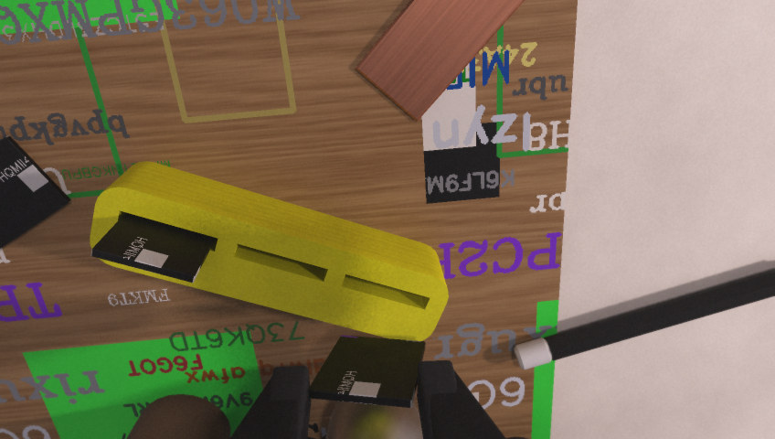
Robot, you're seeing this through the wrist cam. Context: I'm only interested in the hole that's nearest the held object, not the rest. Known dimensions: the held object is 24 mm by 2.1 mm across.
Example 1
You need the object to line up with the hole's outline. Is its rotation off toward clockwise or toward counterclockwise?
It's off toward counterclockwise.
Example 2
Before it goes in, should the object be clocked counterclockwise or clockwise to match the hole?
clockwise
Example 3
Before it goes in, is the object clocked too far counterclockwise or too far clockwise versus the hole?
counterclockwise
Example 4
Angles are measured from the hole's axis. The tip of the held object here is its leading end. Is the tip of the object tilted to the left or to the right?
The tip is tilted to the right.
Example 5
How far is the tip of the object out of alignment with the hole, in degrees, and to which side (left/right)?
11 degrees, right
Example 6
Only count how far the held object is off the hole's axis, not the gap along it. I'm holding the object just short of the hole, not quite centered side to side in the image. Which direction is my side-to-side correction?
Rightward.
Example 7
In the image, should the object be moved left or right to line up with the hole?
Right
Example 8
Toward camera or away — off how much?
9.2 mm away from the camera.
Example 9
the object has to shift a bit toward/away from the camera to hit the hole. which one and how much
toward, 9.2 mm
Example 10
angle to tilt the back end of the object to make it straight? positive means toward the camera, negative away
-14°
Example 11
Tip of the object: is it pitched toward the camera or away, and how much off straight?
Away, 14°
